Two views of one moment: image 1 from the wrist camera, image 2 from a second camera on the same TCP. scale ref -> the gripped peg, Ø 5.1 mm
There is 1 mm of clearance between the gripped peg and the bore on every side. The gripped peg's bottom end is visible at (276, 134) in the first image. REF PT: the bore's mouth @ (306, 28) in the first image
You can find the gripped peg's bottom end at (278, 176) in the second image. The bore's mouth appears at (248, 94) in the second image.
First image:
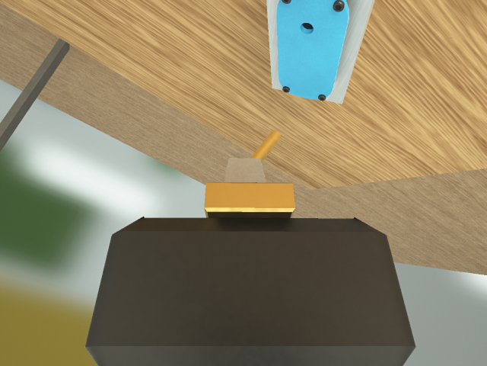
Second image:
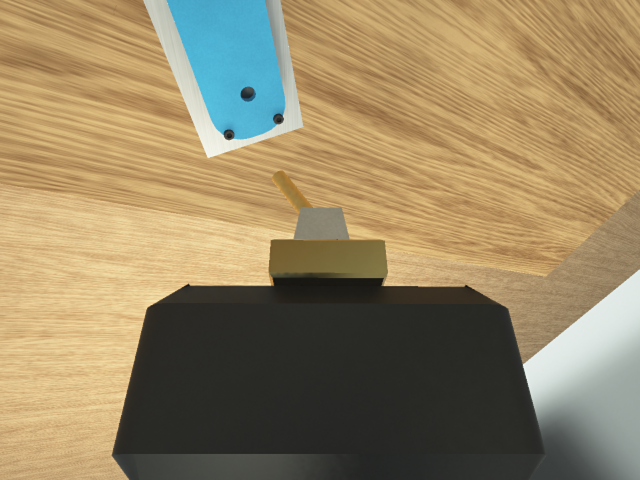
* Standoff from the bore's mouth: 0.0636 m
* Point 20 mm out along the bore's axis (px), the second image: (259, 114)
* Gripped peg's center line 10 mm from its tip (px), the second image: (293, 195)
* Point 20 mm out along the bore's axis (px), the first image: (295, 58)
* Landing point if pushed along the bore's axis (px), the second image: (237, 97)
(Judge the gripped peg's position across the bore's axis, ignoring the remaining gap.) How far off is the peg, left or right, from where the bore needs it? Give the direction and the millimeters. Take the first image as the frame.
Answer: 4.7 mm right
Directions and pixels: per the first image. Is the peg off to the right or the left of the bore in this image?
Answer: The right
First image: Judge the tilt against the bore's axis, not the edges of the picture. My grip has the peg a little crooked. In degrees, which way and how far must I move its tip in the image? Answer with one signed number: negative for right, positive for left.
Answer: 14.7°
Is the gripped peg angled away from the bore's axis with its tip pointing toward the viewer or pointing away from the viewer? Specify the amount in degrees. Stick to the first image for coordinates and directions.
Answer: 10.7° away
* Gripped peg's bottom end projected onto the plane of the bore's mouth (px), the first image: (316, 30)
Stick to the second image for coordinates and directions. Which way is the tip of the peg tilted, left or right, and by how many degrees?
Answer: Left, 9.0 degrees
